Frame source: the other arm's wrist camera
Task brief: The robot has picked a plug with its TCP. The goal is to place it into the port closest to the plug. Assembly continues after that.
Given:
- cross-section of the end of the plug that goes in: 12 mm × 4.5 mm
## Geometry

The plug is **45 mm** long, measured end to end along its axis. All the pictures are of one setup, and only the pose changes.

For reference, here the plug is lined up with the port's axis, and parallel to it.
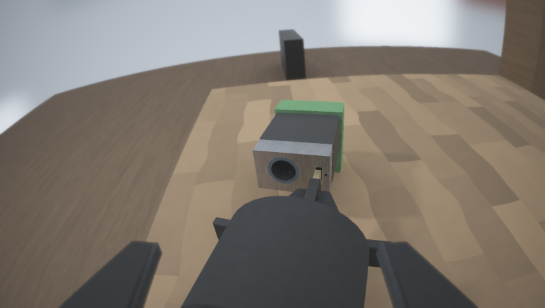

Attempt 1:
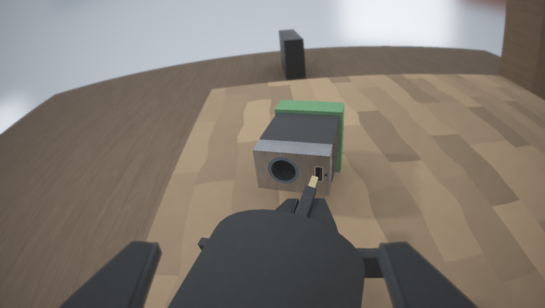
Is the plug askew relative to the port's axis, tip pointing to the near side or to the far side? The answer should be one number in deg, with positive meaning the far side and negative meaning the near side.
-3

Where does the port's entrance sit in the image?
[318, 174]

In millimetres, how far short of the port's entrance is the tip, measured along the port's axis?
18.4 mm

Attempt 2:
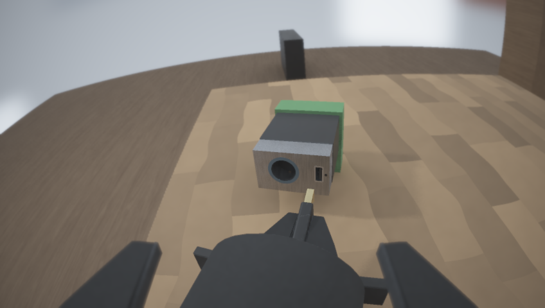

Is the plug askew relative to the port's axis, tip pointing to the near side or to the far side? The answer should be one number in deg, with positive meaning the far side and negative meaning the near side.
-10

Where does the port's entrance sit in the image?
[318, 174]

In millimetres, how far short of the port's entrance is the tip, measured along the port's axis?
26.8 mm
